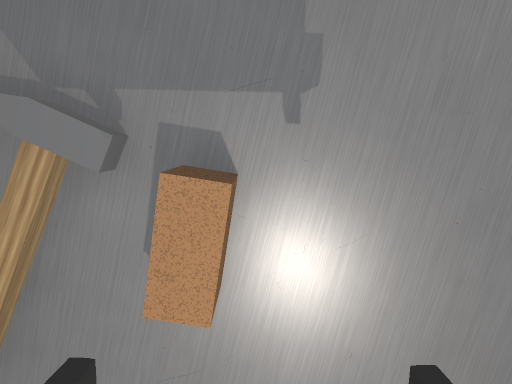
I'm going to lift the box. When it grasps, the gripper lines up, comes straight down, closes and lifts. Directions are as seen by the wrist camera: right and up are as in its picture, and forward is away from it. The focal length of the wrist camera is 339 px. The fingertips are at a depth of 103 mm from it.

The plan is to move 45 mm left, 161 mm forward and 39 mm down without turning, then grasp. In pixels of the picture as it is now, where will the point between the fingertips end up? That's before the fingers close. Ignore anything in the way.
[196, 315]

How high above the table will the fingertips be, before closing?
21 mm

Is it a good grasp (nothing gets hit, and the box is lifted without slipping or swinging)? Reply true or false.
false

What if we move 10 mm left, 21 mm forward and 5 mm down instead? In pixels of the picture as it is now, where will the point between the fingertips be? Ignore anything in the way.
[224, 359]

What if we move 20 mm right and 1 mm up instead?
[316, 375]

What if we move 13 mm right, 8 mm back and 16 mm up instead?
[298, 337]

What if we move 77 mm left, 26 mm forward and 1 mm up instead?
[52, 336]

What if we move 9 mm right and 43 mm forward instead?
[274, 322]
